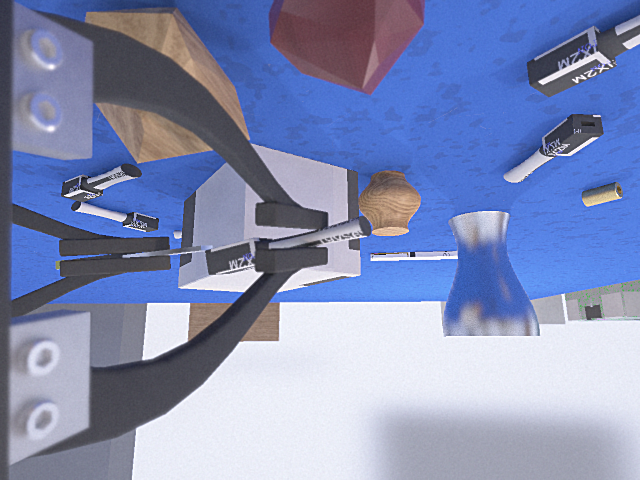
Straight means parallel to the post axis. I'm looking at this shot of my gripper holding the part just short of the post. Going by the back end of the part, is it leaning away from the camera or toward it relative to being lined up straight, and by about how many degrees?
Away from the camera, 9°

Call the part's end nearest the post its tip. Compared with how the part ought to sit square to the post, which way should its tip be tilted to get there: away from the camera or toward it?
Away from the camera

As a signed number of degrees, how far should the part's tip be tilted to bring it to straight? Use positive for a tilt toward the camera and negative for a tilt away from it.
-9°

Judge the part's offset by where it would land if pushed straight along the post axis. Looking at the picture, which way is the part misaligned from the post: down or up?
Down

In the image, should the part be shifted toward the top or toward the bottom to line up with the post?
Toward the top

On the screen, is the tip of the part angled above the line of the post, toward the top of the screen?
No

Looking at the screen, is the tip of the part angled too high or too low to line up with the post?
Too low

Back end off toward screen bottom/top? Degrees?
Toward screen top, 7°
